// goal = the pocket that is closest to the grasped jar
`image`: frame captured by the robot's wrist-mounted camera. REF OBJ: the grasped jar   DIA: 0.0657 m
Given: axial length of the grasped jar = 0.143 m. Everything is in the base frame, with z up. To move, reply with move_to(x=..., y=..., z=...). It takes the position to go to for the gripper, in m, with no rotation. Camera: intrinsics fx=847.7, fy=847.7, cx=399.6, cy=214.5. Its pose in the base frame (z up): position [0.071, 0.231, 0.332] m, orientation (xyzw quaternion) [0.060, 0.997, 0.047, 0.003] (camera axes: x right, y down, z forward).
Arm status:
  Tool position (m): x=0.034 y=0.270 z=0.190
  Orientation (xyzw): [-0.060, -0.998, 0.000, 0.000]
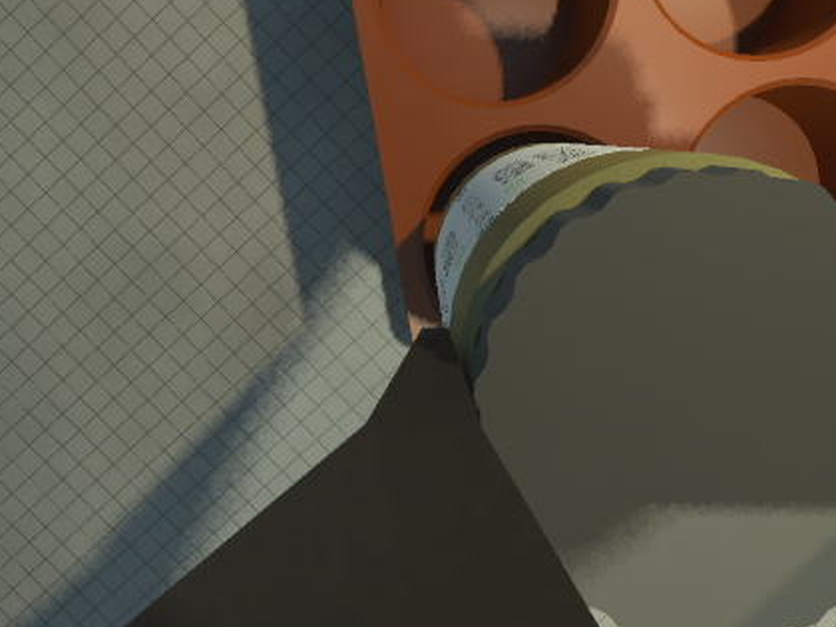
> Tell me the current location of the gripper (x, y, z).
x=0.034 y=0.270 z=0.190
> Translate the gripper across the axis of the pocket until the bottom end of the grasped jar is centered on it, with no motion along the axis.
move_to(x=0.035, y=0.268, z=0.190)
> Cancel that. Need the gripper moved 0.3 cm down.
move_to(x=0.034, y=0.270, z=0.187)
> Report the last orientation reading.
[-0.060, -0.998, 0.000, 0.000]
